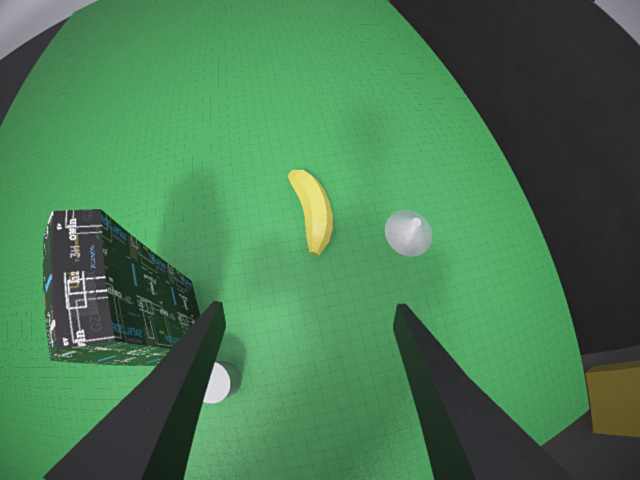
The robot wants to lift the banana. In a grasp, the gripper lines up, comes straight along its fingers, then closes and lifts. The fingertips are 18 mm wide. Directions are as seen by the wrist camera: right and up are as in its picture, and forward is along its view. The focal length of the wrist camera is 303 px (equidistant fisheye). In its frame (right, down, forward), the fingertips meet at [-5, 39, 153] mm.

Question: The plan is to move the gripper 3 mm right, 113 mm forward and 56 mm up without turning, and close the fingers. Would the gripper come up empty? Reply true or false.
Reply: true

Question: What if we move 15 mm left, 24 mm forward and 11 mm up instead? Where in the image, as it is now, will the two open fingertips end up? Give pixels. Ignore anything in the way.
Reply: [212, 285] and [360, 288]

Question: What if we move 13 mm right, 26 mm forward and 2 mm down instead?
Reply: [257, 308] and [404, 308]

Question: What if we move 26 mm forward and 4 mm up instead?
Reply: [237, 297] and [384, 299]

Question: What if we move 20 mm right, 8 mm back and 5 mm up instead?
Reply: [257, 307] and [435, 306]

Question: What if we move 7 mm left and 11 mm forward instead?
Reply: [218, 308] and [378, 311]

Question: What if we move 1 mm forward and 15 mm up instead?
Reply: [224, 284] and [395, 286]

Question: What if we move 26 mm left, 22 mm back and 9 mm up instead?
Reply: [160, 301] and [350, 308]

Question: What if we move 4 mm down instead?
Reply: [224, 320] and [394, 322]
